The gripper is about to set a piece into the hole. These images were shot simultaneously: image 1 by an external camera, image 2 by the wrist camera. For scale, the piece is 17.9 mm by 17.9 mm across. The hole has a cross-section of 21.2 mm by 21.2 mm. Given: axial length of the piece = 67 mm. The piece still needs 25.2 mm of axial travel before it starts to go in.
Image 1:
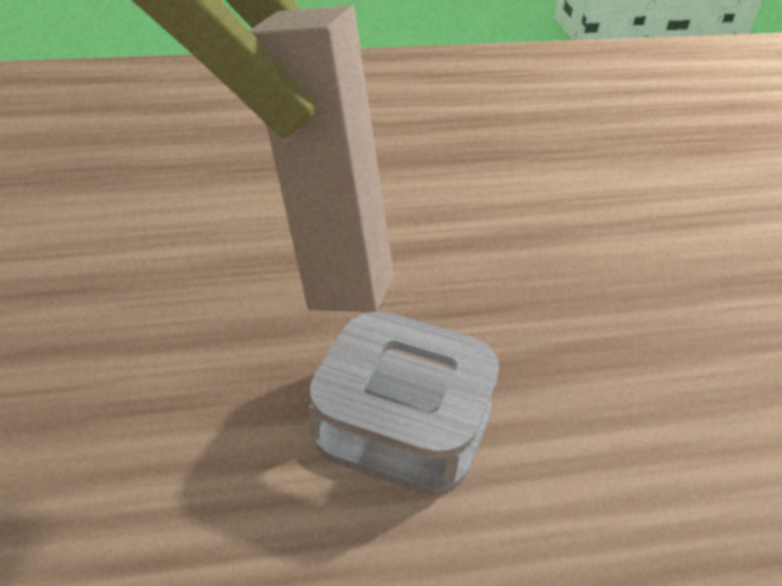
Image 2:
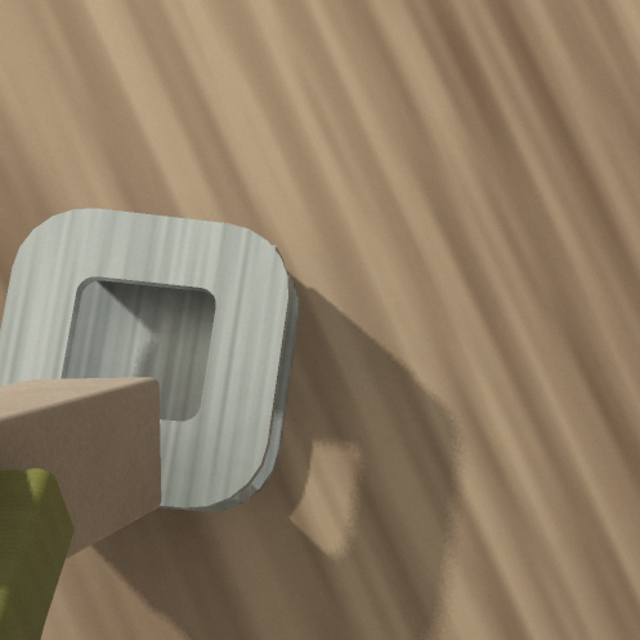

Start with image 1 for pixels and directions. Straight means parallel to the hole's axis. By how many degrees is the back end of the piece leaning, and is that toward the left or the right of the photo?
10°, toward the left.
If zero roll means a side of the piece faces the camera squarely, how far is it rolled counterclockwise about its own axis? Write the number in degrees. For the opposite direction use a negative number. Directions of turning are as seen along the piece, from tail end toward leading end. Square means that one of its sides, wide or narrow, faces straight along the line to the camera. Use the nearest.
-22
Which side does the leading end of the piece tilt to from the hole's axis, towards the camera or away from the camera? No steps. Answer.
towards
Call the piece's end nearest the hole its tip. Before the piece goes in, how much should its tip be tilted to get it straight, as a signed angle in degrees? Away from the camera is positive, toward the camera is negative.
+9°
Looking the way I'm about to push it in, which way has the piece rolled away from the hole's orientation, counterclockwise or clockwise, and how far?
Counterclockwise, 7°.
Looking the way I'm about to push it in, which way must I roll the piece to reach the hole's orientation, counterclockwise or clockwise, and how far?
Clockwise, 7°.
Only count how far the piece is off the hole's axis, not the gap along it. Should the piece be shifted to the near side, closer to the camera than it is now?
Yes
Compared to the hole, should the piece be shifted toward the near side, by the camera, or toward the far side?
Toward the near side, 3.7 mm.
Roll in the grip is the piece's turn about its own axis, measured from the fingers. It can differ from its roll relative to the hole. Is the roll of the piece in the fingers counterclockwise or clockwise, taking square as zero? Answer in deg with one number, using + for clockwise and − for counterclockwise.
0
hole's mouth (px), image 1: (410, 375)
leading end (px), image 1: (351, 292)
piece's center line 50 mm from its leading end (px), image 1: (315, 97)
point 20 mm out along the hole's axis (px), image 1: (415, 321)
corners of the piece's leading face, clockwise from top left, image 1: (330, 274), (392, 275), (375, 312), (308, 310)
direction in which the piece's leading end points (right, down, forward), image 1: [0.13, 0.84, 0.53]
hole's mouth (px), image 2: (138, 348)
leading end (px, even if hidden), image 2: (94, 444)
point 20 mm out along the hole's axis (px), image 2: (109, 327)
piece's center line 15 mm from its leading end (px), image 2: (50, 460)
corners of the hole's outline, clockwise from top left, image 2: (79, 274), (218, 289), (197, 423), (55, 409)
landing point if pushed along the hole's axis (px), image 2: (133, 457)
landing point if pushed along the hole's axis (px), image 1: (350, 362)
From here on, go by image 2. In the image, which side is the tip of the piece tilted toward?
Right
